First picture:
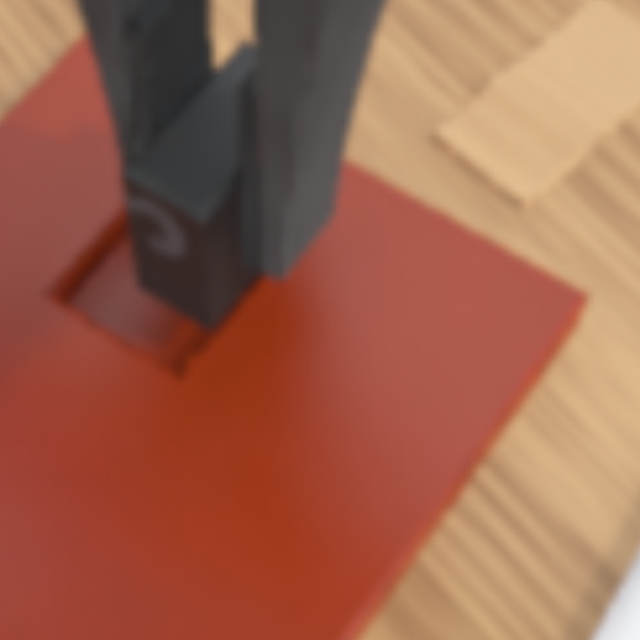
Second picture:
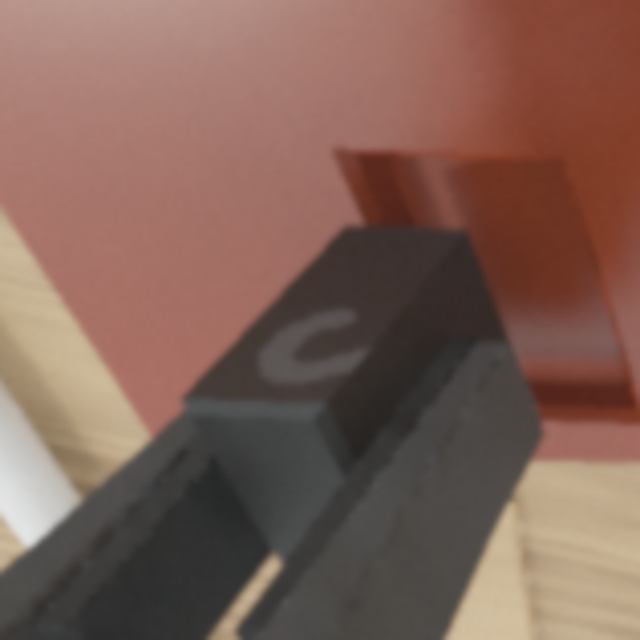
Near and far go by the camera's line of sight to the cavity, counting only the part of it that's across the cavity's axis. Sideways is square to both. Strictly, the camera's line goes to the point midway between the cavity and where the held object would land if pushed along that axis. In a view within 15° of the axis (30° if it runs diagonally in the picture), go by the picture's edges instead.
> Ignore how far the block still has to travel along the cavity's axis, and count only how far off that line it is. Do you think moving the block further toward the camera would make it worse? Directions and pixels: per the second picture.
No
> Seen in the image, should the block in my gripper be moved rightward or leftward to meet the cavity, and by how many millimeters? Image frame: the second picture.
Rightward, 2.4 mm
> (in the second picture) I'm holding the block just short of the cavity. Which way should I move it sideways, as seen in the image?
Right.
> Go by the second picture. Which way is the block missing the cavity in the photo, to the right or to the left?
It's missing it to the left.
